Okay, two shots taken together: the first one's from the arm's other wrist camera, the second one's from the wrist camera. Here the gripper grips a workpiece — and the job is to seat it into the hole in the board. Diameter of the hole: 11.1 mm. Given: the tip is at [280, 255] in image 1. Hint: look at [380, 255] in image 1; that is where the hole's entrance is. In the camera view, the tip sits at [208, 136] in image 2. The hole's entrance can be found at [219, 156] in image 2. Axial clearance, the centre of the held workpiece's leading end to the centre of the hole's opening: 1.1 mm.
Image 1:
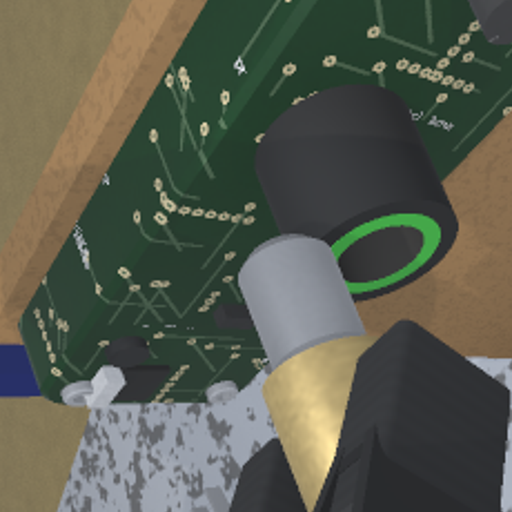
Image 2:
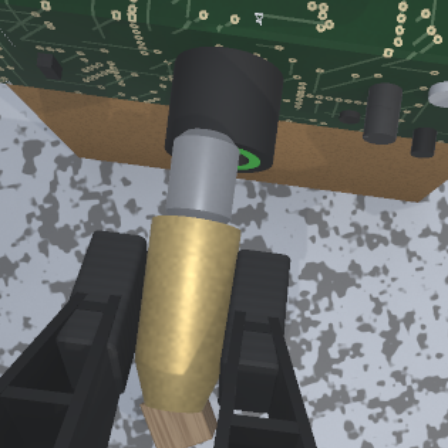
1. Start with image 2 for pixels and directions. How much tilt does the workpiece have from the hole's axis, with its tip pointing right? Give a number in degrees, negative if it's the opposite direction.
0

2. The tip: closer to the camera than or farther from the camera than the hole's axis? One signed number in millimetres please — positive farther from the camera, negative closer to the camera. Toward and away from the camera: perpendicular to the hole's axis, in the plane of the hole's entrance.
-14.1

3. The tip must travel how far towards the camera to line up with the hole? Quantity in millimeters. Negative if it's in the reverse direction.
-14.1
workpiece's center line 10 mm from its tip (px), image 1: [314, 338]
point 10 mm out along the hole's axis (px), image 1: [411, 330]
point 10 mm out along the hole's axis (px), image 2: [212, 211]
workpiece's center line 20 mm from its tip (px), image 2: [192, 263]
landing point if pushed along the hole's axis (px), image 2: [209, 129]
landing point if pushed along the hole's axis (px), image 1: [277, 246]
